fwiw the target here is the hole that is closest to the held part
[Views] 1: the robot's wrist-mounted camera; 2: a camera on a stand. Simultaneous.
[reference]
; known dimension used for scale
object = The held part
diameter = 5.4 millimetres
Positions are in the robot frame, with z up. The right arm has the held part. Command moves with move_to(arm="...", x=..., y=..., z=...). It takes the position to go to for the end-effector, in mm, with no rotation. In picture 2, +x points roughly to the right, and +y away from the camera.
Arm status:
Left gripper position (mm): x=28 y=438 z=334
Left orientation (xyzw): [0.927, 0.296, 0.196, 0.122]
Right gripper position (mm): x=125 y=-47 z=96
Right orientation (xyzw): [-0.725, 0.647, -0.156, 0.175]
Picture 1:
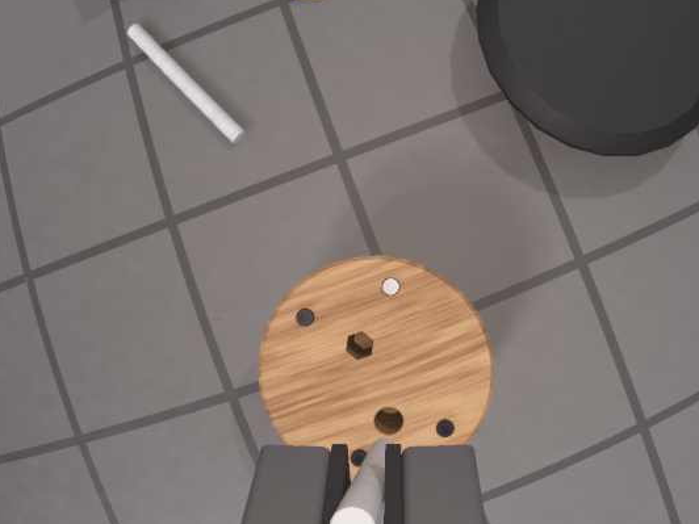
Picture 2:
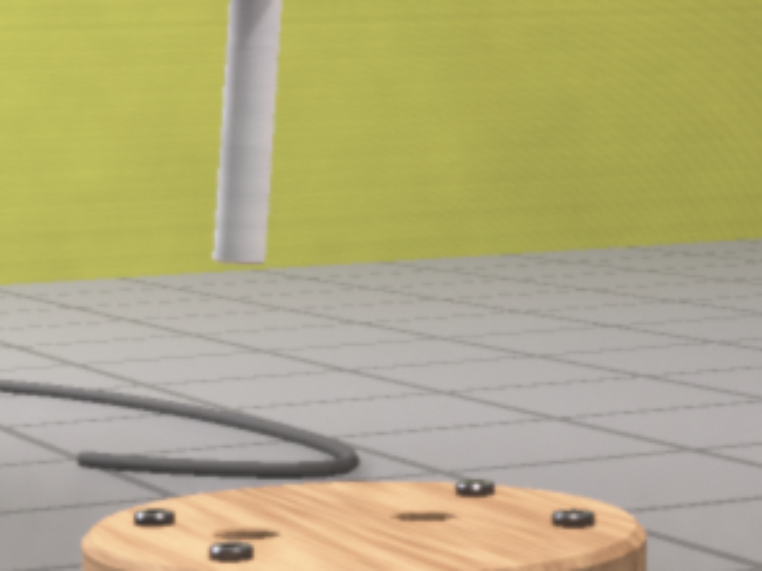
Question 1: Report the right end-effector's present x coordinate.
125
